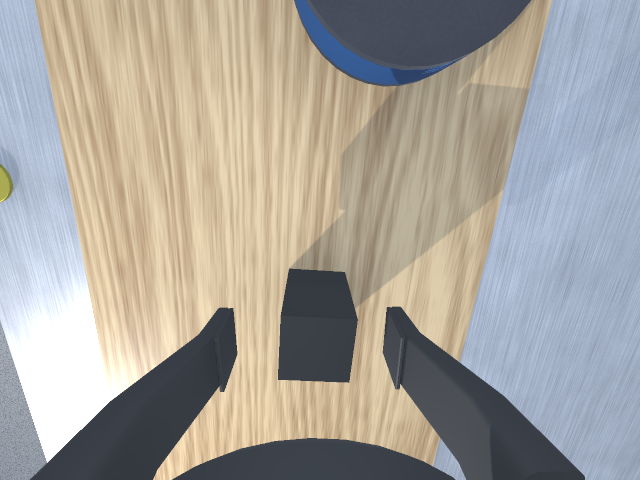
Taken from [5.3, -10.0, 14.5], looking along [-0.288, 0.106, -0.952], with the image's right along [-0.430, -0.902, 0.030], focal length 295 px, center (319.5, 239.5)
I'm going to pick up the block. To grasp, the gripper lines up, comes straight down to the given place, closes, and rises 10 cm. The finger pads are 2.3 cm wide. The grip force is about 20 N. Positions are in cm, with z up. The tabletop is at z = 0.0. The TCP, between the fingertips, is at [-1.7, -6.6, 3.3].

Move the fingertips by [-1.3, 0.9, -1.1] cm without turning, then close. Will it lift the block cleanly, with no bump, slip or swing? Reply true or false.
true

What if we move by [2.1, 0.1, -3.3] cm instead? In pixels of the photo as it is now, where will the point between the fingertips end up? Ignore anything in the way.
[291, 262]

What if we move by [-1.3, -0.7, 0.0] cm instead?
[337, 347]
